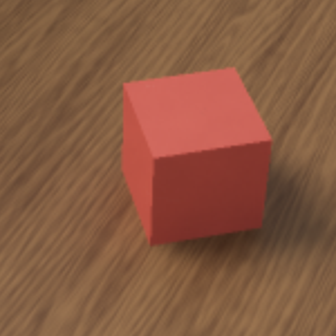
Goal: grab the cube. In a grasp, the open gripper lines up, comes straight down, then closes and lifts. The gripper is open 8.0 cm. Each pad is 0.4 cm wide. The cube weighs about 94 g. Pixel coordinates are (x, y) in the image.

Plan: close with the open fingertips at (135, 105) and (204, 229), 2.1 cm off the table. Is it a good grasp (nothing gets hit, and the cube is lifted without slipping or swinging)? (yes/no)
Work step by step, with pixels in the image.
Way in: clear.
The fingers overlap it by 2.6 cm from their tips.
Width at the pads: 4.6 cm
Once gripped, the pads press on it about 5° from head-on.
Weight: about 94 g
Center of mass: (192, 155), 1.0 cm horizontally from the middle of where it's gripped
The pads can hold that.
Answer: yes
